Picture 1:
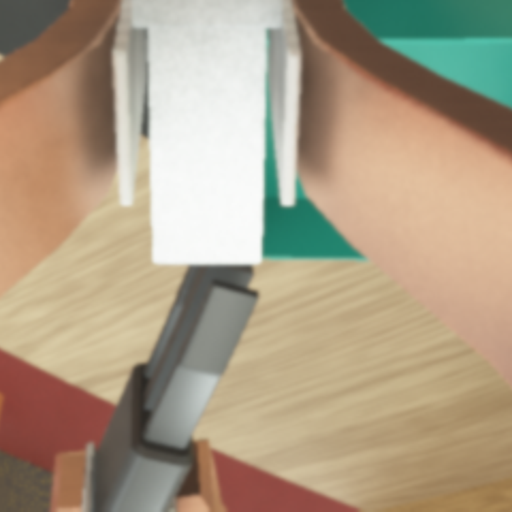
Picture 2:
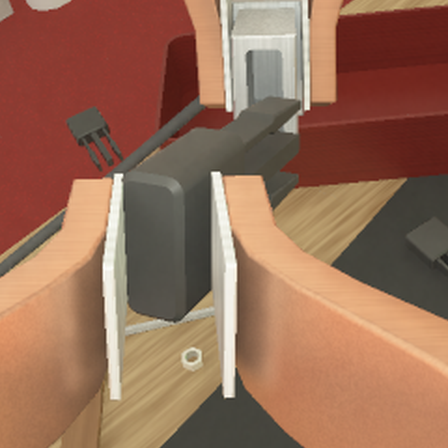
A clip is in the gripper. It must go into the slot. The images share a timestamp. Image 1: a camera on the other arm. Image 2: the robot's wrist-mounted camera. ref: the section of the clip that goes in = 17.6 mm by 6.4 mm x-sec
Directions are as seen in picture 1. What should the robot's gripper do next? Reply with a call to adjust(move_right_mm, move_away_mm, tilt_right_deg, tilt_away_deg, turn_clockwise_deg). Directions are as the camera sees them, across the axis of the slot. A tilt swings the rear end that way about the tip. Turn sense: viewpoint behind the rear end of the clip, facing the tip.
adjust(-3.3, -5.5, 20, 1, -3)
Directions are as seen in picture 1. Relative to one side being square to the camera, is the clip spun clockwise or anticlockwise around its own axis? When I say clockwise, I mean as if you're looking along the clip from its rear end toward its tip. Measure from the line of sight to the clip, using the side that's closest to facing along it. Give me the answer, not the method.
clockwise
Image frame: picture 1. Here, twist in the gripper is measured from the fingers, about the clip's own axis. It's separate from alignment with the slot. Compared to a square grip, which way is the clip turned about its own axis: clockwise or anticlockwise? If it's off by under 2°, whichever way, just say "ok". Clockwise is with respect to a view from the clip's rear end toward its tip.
ok
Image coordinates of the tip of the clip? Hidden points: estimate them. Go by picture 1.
x=232, y=258
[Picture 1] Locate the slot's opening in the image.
x=207, y=213
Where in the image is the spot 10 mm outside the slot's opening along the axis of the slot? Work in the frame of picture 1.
x=207, y=278
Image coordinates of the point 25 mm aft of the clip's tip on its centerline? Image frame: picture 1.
x=172, y=390
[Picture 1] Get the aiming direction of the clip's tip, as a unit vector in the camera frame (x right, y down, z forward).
[0.34, -0.89, -0.30]
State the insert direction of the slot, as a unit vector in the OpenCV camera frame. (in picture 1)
[0.00, -0.94, -0.33]
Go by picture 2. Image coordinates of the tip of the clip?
x=283, y=139
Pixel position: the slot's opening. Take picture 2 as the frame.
x=265, y=95
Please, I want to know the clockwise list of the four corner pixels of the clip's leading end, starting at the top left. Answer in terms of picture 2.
x=267, y=95, x=301, y=100, x=298, y=183, x=266, y=178
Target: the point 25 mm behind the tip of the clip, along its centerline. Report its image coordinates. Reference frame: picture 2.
x=228, y=186
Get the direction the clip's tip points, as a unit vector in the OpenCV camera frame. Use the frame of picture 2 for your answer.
[0.46, -0.36, 0.81]
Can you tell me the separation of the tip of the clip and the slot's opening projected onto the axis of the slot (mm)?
10.5
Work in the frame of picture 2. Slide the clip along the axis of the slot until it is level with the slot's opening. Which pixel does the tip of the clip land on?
x=283, y=122
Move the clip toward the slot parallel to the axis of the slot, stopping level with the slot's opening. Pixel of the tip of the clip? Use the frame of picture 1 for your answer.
x=233, y=191
